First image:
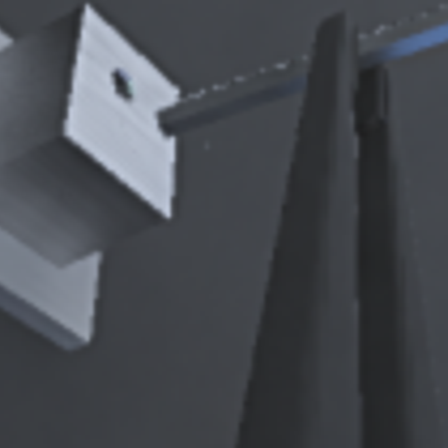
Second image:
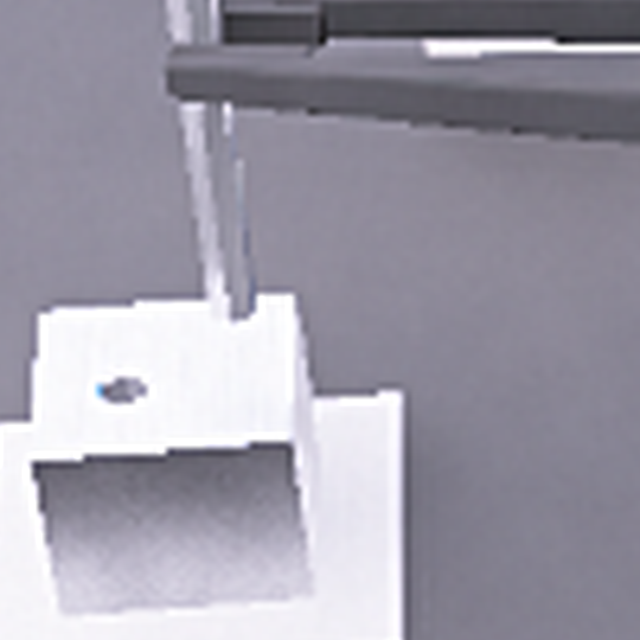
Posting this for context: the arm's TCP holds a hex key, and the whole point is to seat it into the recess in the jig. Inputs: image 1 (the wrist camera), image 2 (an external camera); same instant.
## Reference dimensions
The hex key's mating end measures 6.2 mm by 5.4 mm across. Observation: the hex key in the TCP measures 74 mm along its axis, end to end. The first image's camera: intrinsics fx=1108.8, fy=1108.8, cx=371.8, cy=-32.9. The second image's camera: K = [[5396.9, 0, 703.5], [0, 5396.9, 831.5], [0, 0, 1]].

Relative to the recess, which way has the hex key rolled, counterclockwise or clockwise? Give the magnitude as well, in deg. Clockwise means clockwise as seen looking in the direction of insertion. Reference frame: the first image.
Hard to tell from this view: probably between 16.0° clockwise and 22.0° counterclockwise. A closer look or another angle would help.
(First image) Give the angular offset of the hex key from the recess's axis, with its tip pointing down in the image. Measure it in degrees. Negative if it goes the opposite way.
-6.0
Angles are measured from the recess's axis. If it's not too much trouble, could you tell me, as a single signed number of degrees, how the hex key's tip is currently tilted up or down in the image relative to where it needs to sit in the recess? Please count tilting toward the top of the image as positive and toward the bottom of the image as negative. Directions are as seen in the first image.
+6.0°
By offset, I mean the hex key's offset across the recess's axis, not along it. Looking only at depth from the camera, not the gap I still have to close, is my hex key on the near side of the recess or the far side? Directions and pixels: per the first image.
It's on the near side.
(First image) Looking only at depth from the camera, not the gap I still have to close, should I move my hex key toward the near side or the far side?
Toward the far side.
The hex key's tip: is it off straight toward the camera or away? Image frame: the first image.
Toward, by 4.4°.
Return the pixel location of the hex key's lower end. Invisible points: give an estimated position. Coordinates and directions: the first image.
[162, 123]
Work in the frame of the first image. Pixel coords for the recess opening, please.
[124, 85]
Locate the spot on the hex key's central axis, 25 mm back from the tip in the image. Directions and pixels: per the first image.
[289, 78]
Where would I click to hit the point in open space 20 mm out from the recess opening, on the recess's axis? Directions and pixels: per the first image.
[210, 42]
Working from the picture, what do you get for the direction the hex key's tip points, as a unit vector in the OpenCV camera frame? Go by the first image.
[-0.92, 0.34, 0.19]
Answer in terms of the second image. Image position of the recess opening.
[123, 386]
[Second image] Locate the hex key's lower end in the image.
[234, 314]
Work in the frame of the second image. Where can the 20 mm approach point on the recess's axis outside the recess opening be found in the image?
[100, 259]
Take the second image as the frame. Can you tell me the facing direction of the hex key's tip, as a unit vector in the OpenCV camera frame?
[0.07, 0.81, 0.59]
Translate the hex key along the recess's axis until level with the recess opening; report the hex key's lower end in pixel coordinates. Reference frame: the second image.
[245, 378]
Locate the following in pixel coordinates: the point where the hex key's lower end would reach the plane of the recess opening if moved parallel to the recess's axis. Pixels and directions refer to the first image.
[115, 145]
